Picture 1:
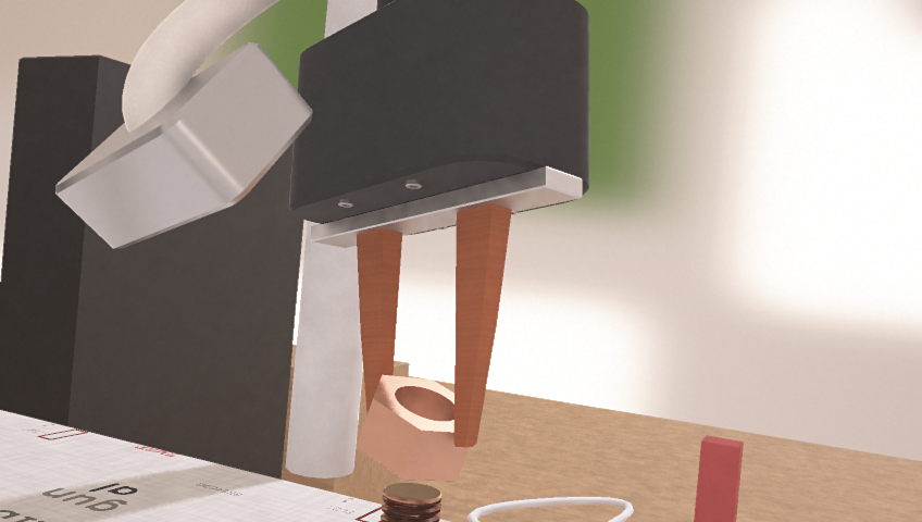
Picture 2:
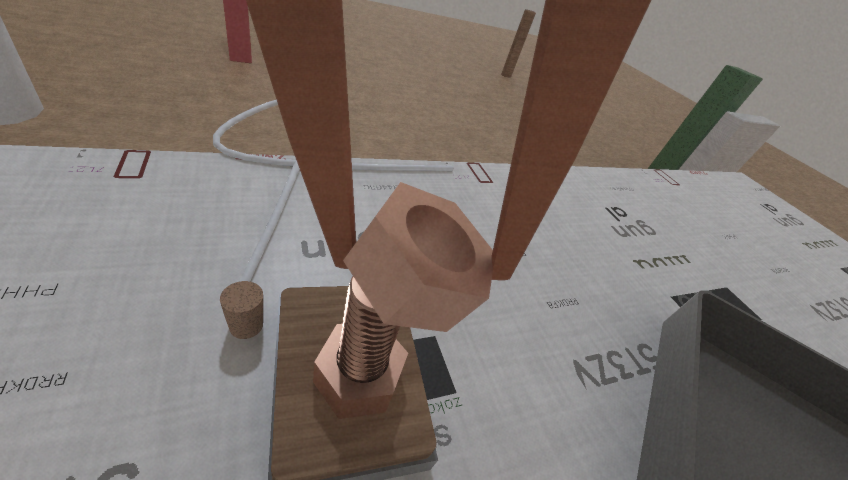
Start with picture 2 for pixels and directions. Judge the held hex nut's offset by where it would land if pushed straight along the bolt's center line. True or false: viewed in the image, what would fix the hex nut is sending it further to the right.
False
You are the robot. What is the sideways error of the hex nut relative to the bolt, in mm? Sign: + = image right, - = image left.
+6.2 mm
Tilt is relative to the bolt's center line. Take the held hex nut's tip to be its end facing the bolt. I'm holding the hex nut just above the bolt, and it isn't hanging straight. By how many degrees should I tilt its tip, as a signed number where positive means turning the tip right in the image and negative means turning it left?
20°
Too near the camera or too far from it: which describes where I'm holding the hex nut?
Too near the camera.
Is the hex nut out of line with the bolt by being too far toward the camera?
Yes
